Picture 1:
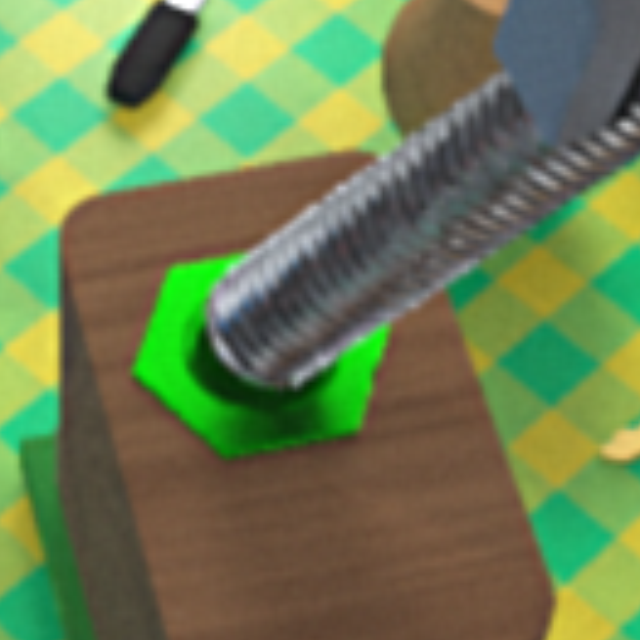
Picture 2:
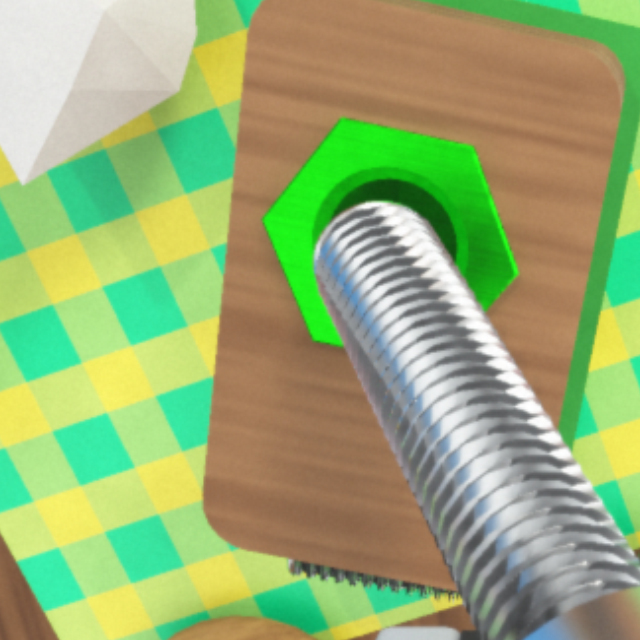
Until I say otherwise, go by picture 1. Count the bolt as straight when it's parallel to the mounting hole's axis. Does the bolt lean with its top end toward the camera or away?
toward
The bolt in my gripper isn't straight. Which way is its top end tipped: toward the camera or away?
Toward the camera.
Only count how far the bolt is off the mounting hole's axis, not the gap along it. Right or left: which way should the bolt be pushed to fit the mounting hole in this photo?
It should be pushed to the right.
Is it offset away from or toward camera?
Toward
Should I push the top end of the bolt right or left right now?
Left
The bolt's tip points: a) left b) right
a
